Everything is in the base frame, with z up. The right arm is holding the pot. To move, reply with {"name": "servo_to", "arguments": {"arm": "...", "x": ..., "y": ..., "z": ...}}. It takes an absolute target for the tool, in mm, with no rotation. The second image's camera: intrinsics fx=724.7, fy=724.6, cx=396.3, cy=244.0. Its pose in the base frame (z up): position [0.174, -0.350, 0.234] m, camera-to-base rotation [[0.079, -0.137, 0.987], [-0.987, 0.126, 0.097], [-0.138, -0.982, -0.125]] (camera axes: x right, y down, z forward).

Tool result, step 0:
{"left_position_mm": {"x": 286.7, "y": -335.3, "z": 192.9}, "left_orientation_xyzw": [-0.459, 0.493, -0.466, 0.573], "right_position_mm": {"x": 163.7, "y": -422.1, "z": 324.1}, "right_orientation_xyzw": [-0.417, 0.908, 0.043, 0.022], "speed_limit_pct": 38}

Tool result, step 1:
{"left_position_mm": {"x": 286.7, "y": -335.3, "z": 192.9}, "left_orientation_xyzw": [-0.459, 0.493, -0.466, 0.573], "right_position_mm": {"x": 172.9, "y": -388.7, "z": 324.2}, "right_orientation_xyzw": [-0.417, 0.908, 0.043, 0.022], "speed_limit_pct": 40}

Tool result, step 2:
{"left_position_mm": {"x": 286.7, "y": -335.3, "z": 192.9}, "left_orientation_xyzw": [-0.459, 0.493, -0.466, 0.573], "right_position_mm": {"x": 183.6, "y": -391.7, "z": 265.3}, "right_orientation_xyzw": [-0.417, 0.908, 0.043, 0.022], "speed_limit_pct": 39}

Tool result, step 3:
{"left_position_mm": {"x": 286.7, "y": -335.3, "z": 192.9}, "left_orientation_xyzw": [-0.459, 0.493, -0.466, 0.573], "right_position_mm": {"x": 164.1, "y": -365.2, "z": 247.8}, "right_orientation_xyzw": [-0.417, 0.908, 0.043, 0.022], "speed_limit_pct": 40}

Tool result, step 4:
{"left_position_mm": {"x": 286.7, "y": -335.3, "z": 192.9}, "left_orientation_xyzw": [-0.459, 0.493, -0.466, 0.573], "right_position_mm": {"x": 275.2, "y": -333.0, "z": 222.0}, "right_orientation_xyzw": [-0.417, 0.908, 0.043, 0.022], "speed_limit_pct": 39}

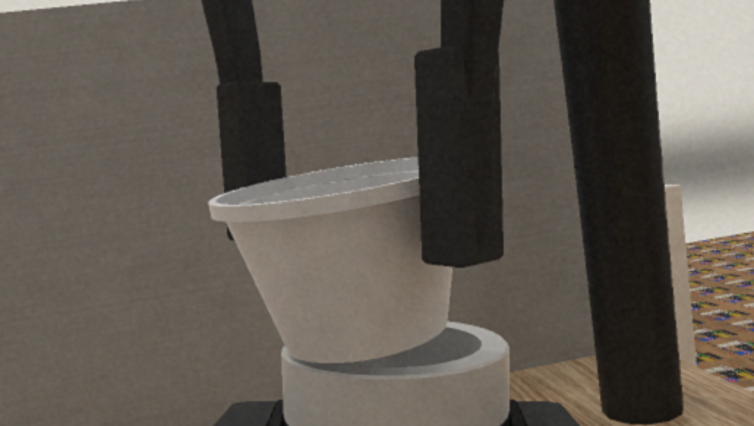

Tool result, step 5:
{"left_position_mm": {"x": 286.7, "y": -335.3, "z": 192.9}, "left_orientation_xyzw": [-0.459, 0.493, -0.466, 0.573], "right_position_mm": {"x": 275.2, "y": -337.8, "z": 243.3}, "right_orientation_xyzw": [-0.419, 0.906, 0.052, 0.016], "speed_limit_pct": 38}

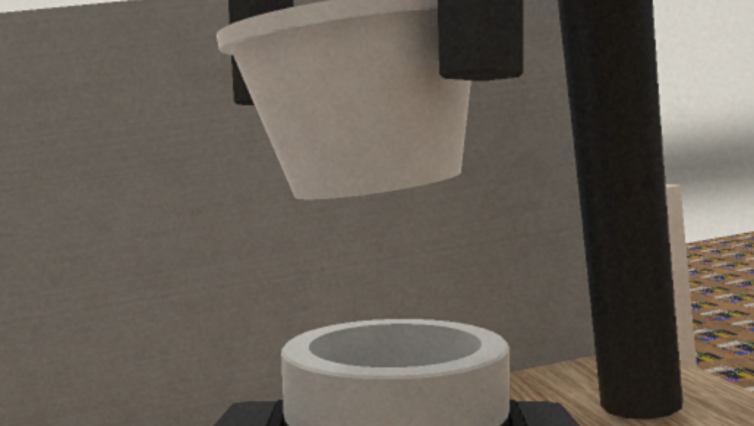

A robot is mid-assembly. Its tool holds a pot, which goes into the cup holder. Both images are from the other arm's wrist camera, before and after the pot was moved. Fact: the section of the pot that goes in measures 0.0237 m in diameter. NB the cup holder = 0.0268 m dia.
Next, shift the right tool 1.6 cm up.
{"name": "servo_to", "arguments": {"arm": "right", "x": 275.2, "y": -337.8, "z": 259.3}}
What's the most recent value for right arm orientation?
[-0.419, 0.906, 0.052, 0.016]
